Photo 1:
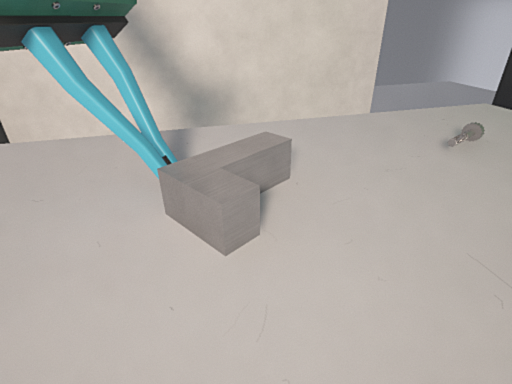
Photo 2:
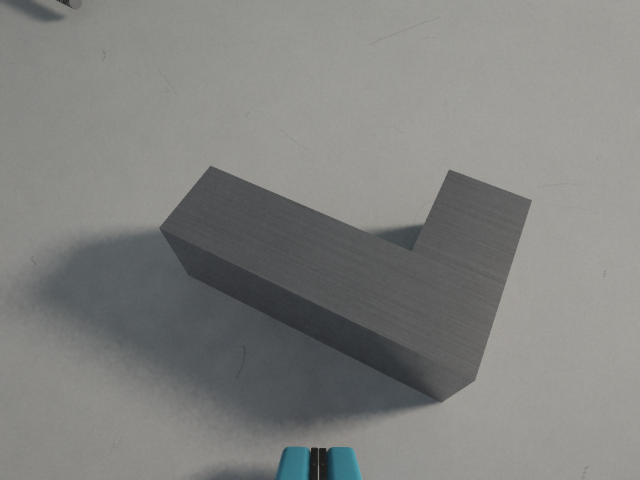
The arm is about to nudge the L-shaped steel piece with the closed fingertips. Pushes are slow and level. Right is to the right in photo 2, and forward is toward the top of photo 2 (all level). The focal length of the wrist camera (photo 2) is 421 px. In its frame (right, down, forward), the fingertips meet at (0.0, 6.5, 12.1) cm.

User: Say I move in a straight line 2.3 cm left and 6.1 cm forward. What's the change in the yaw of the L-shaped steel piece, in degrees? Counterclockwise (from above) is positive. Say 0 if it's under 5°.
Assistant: -17
